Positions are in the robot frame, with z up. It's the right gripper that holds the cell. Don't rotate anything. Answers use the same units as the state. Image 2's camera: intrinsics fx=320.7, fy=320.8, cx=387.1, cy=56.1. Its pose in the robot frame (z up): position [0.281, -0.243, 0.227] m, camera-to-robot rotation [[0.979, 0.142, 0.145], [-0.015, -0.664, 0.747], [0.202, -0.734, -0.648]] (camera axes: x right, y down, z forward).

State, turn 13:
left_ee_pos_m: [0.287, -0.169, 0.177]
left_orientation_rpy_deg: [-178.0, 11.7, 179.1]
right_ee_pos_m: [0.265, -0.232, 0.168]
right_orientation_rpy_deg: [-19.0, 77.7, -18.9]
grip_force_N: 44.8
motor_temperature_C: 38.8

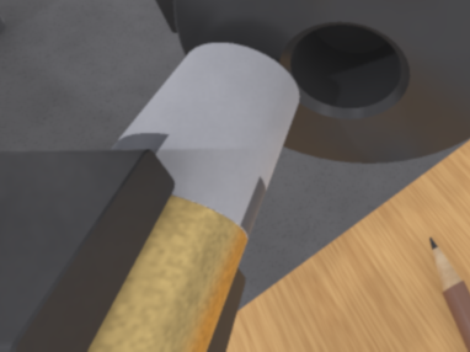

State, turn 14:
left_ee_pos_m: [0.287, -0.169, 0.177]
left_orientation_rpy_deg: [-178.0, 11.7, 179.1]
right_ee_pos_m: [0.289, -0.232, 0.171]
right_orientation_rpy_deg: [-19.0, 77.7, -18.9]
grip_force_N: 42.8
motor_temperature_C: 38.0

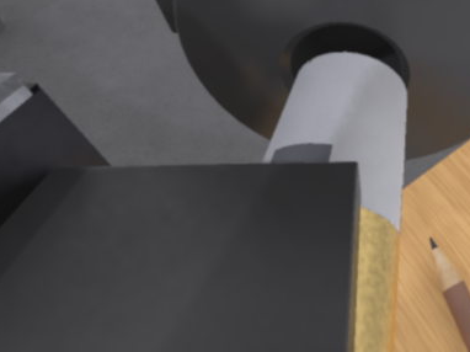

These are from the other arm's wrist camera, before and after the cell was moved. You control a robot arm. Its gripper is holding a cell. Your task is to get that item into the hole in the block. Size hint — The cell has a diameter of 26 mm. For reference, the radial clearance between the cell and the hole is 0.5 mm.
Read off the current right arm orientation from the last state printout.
[-19.0, 77.7, -18.9]
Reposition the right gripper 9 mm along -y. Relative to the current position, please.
[0.000, -0.009, 0.000]
